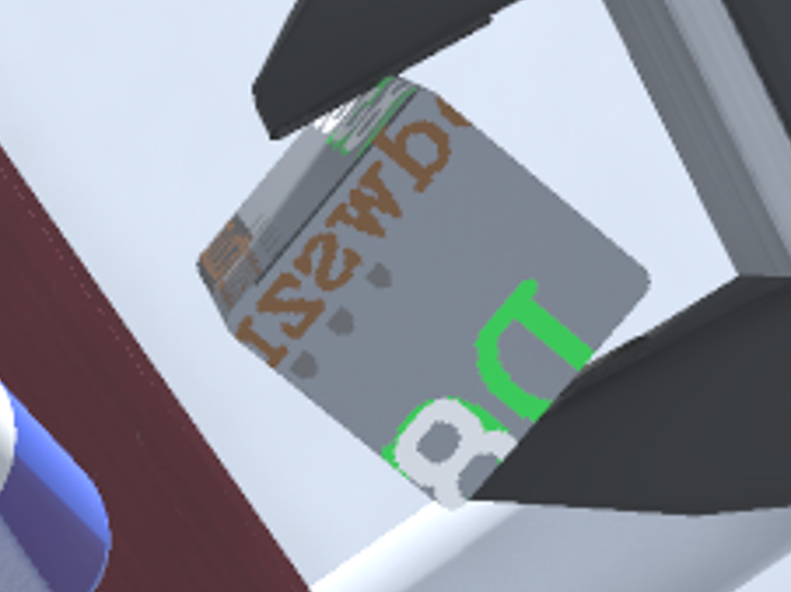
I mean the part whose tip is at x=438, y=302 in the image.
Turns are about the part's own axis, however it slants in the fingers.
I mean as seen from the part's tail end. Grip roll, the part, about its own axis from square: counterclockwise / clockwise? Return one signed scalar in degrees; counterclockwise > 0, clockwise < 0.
-23
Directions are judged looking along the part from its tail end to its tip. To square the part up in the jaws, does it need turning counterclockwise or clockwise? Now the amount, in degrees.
counterclockwise, 23 deg
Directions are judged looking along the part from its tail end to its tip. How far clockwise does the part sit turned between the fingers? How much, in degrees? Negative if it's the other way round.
23
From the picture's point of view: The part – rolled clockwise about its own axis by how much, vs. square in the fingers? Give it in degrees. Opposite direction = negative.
-23
